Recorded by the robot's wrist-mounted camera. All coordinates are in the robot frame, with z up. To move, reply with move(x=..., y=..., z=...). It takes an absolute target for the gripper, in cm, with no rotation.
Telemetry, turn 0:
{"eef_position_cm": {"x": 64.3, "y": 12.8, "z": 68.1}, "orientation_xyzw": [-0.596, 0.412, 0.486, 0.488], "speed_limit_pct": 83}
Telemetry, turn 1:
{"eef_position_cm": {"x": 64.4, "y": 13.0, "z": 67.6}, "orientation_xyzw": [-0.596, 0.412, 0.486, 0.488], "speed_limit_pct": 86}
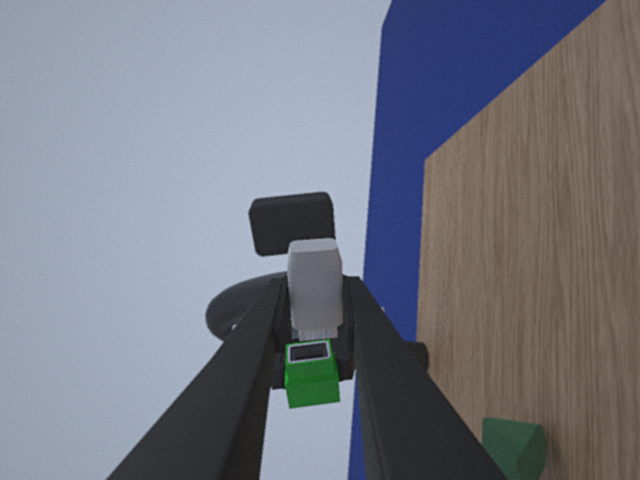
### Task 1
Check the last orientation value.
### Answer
[-0.596, 0.412, 0.486, 0.488]

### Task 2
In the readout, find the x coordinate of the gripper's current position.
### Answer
64.4

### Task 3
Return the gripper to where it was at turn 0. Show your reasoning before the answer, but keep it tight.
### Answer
Now at {"x": 64.4, "y": 13.0, "z": 67.6}
Move by {"x": -0.1, "y": -0.2, "z": 0.5}
x: 64.4 - 0.1 = 64.3
y: 13.0 - 0.2 = 12.8
z: 67.6 + 0.5 = 68.1
Final answer: move(x=64.3, y=12.8, z=68.1)
